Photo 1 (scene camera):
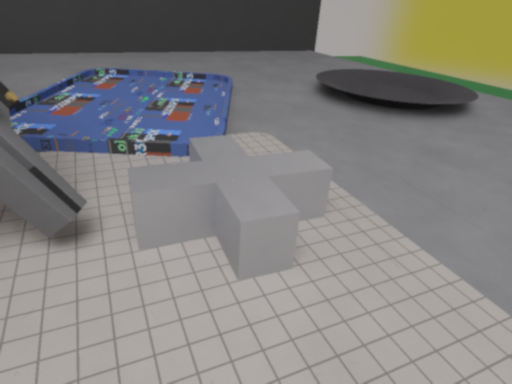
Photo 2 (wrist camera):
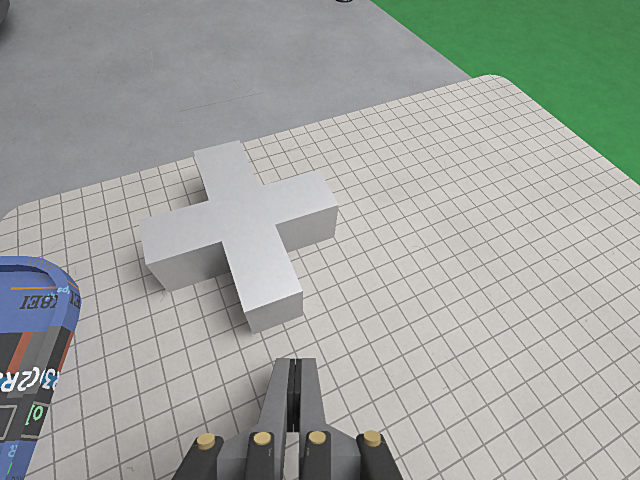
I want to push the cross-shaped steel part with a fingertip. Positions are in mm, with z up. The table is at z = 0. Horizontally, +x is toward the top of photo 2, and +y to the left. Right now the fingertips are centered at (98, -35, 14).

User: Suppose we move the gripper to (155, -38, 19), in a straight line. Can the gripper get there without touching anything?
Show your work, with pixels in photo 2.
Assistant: Path of the gripper's tip: (295, 375) to (306, 256)
Height above the table: 14 mm to 19 mm
After 22 mm, a finger hits the cross-shaped steel part at (282, 307).
Answer: No

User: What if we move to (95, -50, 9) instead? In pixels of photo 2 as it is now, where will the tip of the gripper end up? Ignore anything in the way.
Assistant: (331, 385)

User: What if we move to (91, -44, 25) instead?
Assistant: (317, 389)
